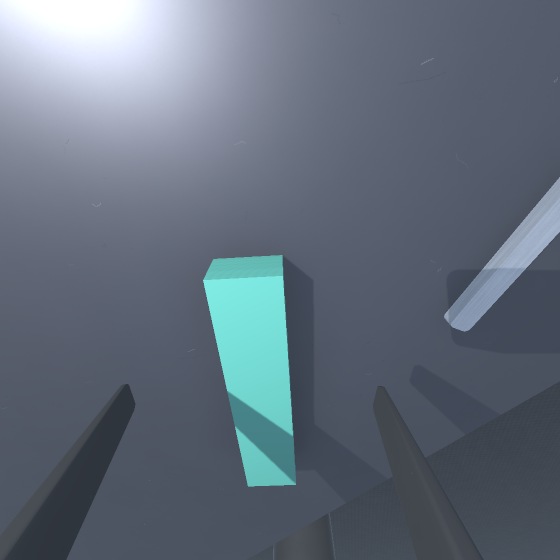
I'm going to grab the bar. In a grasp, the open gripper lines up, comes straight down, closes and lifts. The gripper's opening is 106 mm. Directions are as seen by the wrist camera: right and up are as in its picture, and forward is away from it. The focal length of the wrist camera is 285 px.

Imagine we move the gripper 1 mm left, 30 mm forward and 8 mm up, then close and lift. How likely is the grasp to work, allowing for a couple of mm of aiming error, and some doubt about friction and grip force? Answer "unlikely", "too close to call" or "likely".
too close to call

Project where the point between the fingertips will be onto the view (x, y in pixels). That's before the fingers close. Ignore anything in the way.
[257, 357]

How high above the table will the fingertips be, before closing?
22 mm
